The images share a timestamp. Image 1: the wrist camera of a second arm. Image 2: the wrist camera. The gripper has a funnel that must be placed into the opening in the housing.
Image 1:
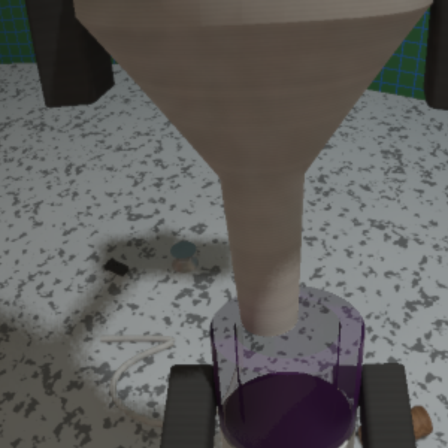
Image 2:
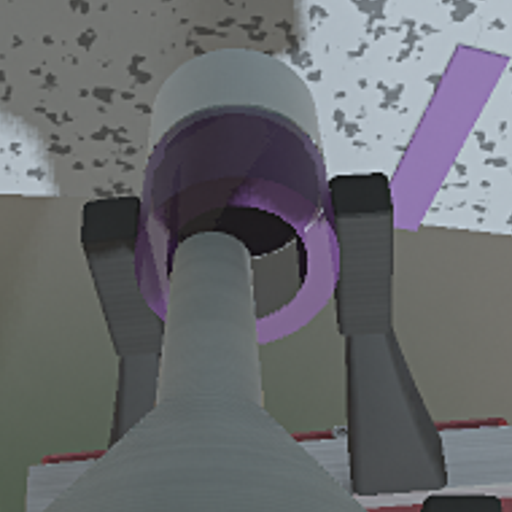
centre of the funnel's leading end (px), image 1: [269, 317]
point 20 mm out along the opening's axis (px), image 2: [238, 344]
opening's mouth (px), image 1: [287, 325]
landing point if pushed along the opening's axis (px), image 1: [269, 320]
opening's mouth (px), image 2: [237, 265]
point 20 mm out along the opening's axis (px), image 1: [287, 237]
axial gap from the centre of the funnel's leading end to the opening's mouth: 0.8 mm
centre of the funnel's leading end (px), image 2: [211, 261]
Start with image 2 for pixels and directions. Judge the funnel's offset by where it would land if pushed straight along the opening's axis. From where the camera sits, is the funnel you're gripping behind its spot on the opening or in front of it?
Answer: In front
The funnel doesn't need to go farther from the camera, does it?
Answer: Yes, it does.
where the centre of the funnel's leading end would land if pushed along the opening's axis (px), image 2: [211, 258]
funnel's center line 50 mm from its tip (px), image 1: [257, 80]
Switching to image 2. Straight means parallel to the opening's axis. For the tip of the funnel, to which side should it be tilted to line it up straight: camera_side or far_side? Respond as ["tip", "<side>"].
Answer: ["tip", "far_side"]
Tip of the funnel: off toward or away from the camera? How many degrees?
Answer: Toward, 6°
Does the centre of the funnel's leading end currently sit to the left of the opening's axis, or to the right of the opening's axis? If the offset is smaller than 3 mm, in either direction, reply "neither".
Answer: left
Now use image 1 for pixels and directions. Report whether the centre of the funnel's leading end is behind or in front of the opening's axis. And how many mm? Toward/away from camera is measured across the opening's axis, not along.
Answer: behind, 1.8 mm
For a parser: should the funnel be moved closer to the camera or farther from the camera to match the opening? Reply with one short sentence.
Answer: It should be moved closer to the camera.
